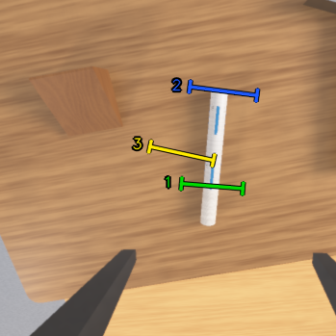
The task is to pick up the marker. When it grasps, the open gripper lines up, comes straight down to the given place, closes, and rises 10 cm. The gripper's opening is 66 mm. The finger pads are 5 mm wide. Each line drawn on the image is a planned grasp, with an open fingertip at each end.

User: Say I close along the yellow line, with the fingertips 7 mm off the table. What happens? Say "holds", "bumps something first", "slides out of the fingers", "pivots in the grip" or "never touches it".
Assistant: bumps something first
